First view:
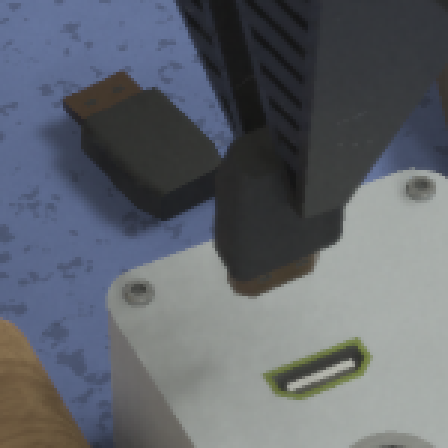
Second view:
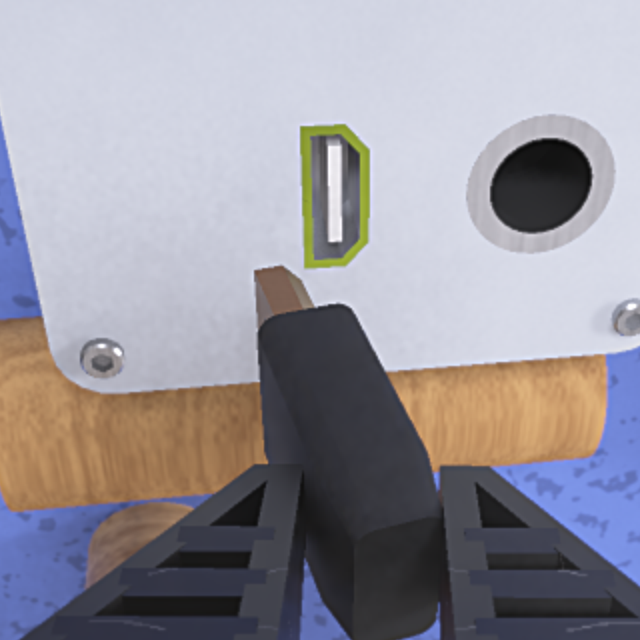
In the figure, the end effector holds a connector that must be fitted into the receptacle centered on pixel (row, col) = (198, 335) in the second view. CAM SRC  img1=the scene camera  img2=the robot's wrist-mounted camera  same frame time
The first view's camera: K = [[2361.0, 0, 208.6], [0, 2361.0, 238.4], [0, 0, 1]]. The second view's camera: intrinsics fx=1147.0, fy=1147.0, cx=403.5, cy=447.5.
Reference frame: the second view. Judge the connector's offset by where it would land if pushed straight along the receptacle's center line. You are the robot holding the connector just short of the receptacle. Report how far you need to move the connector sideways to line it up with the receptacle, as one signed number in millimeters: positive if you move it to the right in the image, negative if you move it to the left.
+8.1 mm

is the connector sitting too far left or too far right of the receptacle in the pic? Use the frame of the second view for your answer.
too far left

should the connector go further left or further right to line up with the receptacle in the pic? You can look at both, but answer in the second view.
further right

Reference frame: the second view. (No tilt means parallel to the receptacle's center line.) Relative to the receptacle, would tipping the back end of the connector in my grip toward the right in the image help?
No

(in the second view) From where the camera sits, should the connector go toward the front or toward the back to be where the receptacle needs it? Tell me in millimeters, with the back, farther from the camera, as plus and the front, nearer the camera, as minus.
-2.9 mm

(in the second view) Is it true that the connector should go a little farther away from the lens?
No

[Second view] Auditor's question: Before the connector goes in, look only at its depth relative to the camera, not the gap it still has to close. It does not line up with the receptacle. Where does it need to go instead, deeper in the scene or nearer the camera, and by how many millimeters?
Nearer the camera, 2.9 mm

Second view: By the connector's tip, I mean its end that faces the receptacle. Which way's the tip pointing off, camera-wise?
Toward the camera.

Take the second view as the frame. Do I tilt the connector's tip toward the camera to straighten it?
No.

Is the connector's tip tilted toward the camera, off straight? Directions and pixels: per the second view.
Yes.
